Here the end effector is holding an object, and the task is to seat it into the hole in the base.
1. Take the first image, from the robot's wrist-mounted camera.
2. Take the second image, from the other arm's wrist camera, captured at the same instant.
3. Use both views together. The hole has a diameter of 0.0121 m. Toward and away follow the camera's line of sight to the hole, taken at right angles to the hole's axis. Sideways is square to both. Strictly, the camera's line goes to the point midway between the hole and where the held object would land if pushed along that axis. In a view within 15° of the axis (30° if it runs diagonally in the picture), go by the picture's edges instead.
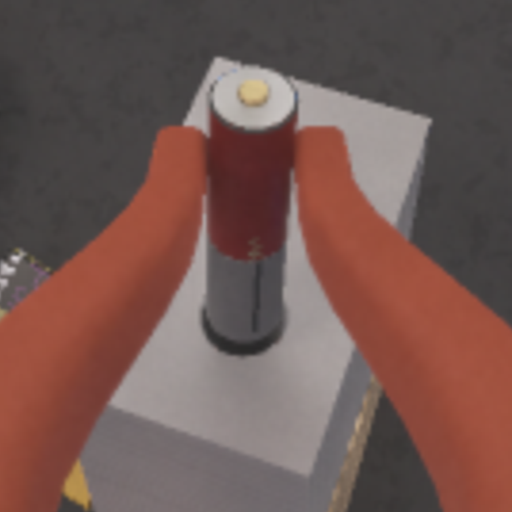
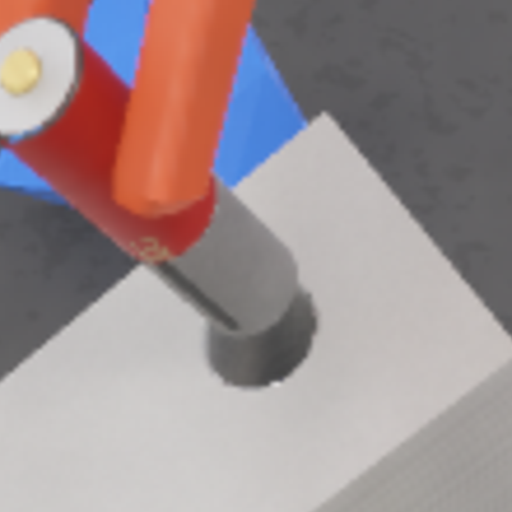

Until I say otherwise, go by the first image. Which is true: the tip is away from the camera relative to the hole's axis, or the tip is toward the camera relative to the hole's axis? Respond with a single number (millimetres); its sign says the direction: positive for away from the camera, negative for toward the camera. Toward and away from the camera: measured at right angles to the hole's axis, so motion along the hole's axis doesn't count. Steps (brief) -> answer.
The first image: tip at (243, 310), hole at (243, 315)
The second image: tip at (251, 288), hole at (259, 332)
Let g be the gap along the axis, d the offset away from the first image's camera, and s the offset to the right in the first image
s ≈ 0.1 mm
In the first image it looks 0.7 mm out along the axis: 0.44 g + 0.9 d = 0.7
In the second image it looks 4.0 mm out along the axis: 0.55 g - 0.32 d + 0.77 s = 4.0
Solving: g = 5.9 mm, d = -2.1 mm
Final answer: -2.1
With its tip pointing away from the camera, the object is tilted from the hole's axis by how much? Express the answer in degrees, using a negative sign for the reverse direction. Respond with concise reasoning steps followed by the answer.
If it were straight, the object would be seen about 27° from end-on
It's seen about 33° from end-on
Its back end leans 33 - 27 = 6° away from the camera, so its tip points toward the camera
Final answer: -6
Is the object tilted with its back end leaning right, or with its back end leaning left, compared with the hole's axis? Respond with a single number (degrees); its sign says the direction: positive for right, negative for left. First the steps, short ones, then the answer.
Tip at (243, 310)
30 mm back along its center line: (250, 174)
If it were straight, that would be at (241, 197)
The difference has a component of 9.1 px right
At about 8.22 px/mm, that's 9.1 / 8.22 = 1.1 mm
Its back end leans asin(1.1 / 30) = 2° that way, so its tip points left
Final answer: +2
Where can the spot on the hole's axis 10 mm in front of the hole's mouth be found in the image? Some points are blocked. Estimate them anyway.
(242, 282)
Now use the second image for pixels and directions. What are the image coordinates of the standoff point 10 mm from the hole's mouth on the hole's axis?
(226, 286)
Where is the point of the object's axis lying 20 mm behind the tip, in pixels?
(161, 203)
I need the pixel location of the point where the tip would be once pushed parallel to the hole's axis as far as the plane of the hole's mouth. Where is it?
(270, 314)
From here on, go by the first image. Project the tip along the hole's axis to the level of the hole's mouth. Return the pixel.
(244, 329)
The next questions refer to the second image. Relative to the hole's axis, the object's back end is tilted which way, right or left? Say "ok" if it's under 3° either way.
left
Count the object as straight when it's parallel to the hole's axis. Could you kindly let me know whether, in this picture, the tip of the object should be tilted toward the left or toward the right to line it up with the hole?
The tip should be tilted toward the left.
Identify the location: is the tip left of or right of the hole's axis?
right
